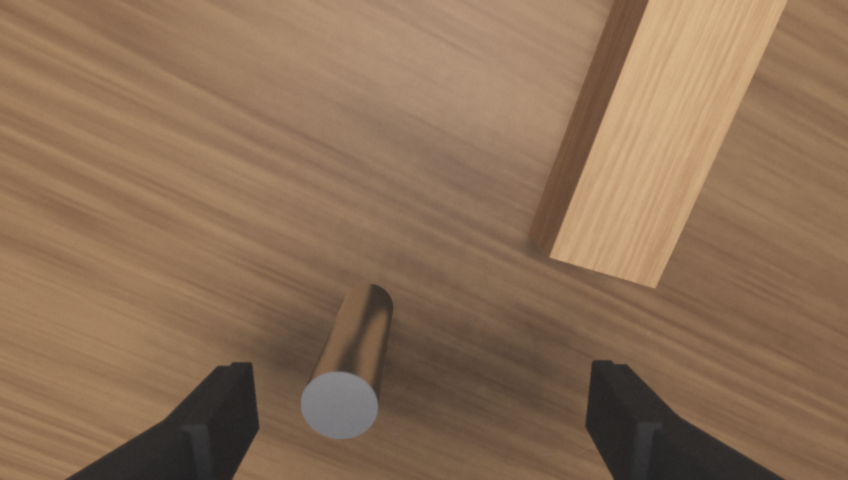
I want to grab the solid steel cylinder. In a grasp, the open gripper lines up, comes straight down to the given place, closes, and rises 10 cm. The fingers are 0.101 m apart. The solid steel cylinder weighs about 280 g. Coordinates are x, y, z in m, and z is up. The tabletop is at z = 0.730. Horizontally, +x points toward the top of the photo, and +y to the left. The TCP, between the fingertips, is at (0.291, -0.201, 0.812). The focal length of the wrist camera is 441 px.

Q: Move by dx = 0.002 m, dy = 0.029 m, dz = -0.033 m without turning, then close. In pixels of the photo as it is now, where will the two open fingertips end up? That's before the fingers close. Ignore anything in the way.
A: (209, 339) and (478, 338)

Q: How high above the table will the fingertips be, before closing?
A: 0.049 m

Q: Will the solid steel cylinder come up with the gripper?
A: Yes

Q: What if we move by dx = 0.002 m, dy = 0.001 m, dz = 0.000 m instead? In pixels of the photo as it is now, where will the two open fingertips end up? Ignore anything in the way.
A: (253, 389) and (585, 388)

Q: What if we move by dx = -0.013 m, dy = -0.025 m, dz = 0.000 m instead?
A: (339, 432) and (662, 431)

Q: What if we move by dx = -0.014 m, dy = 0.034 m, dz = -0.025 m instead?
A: (191, 390) and (466, 389)

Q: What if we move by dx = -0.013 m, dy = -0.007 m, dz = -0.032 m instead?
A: (307, 377) and (571, 376)

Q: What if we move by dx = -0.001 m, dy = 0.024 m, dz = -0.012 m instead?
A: (196, 378) and (501, 377)

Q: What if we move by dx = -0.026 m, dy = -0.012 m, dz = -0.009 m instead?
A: (309, 447) and (606, 446)

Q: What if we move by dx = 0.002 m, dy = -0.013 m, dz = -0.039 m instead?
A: (324, 332) and (584, 330)

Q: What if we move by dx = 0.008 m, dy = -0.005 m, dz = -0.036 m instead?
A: (302, 321) and (568, 320)
